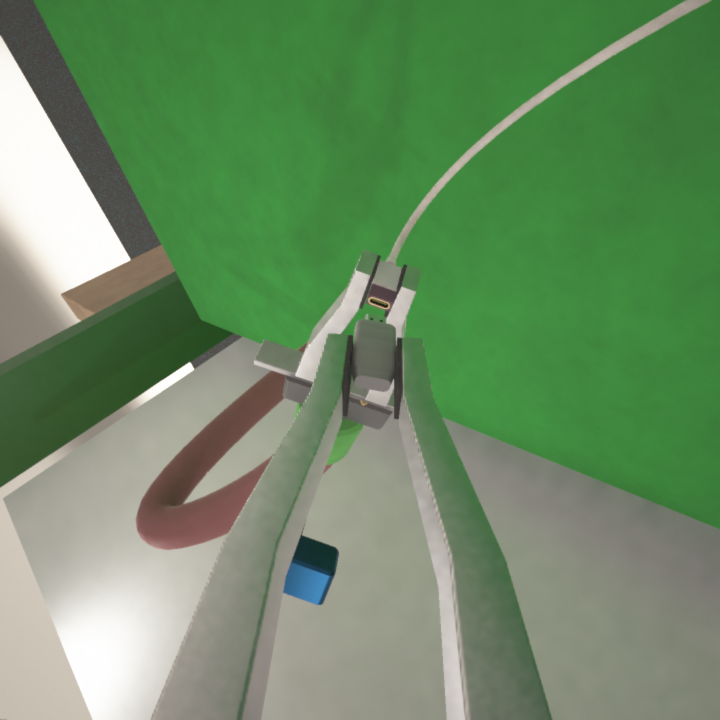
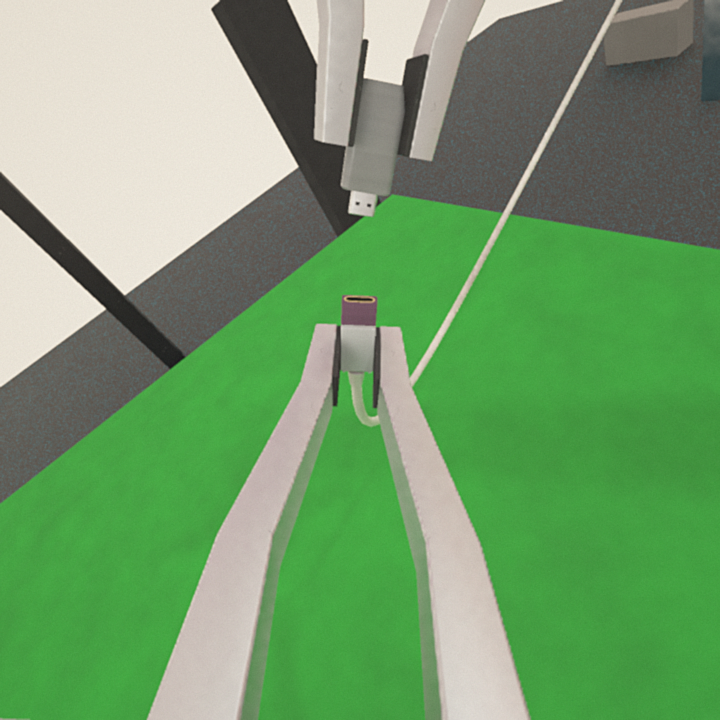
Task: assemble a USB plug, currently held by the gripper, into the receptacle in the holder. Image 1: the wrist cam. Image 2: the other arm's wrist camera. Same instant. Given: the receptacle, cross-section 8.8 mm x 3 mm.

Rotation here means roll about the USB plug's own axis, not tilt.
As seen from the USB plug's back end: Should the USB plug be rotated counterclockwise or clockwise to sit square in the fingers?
Counterclockwise
